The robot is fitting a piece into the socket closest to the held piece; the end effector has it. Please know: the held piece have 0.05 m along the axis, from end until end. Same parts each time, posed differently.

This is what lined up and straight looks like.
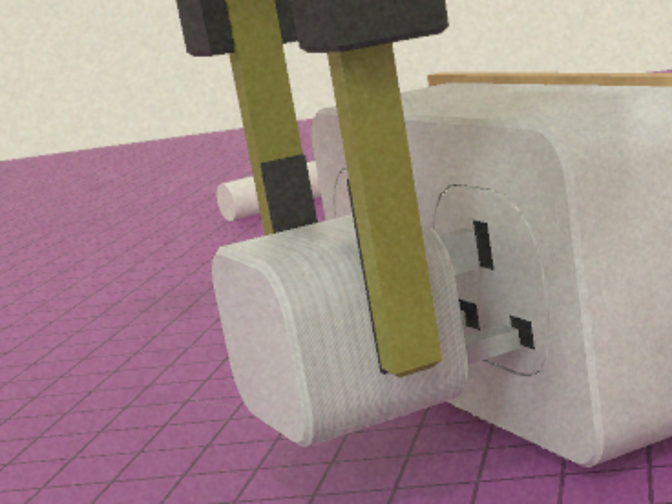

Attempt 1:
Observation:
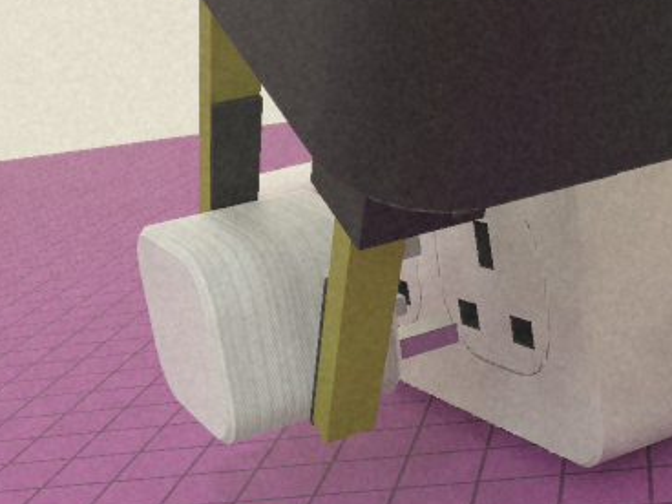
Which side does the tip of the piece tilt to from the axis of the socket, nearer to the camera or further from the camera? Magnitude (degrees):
0°
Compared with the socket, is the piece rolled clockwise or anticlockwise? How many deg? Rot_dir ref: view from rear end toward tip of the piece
5° clockwise
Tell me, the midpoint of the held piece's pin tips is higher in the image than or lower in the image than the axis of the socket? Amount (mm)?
6 mm higher
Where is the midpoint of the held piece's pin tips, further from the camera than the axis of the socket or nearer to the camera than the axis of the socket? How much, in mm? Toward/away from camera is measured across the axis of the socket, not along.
5 mm nearer
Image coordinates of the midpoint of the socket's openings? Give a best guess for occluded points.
[488, 279]
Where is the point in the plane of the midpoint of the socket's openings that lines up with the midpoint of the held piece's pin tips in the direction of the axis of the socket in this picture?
[491, 249]
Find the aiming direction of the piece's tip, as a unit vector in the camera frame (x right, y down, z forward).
[0.86, -0.28, 0.42]

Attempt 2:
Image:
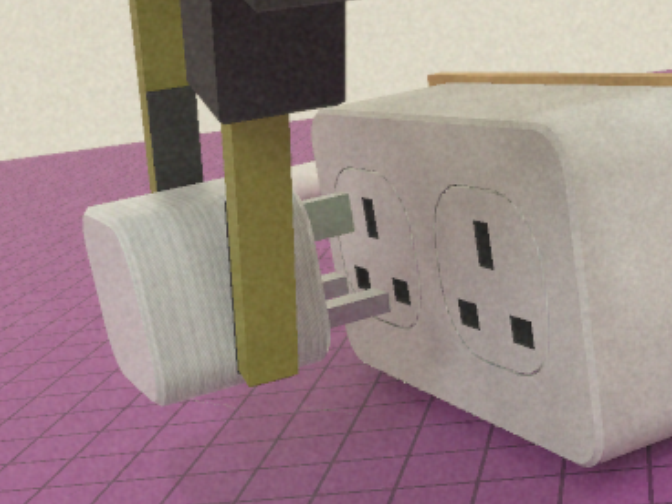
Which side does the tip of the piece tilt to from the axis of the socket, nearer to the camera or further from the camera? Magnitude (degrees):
2° nearer
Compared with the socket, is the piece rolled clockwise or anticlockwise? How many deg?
0°
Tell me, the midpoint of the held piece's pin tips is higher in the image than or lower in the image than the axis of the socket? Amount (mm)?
14 mm higher
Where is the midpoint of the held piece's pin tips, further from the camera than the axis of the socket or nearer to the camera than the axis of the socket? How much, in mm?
10 mm further
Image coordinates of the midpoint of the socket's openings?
[488, 279]
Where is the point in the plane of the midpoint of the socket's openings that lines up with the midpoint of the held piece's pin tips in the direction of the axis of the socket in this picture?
[450, 222]
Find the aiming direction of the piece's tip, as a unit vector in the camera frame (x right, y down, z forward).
[0.88, -0.27, 0.40]

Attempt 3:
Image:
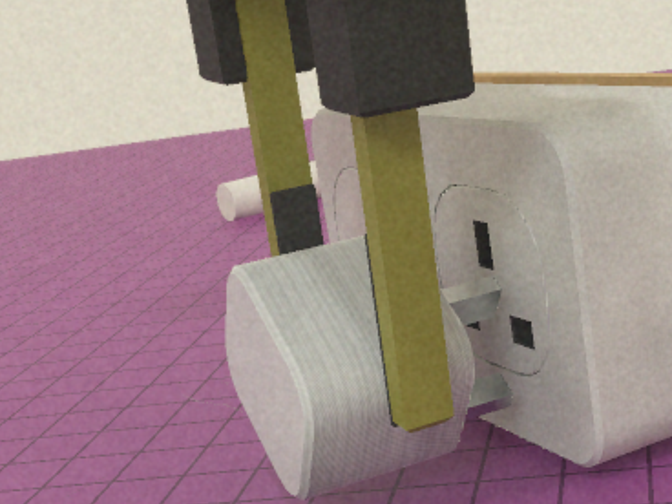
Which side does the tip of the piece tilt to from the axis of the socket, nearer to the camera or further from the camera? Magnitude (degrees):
1° nearer
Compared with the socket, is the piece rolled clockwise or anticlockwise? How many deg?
34° clockwise
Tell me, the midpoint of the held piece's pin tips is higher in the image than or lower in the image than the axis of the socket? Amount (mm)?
8 mm lower
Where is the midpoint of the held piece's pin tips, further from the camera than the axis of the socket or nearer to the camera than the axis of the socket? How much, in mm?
1 mm nearer
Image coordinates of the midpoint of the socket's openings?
[488, 279]
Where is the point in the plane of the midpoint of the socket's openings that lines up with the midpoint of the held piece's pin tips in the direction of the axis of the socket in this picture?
[501, 317]
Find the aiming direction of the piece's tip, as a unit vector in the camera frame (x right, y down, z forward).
[0.88, -0.26, 0.40]
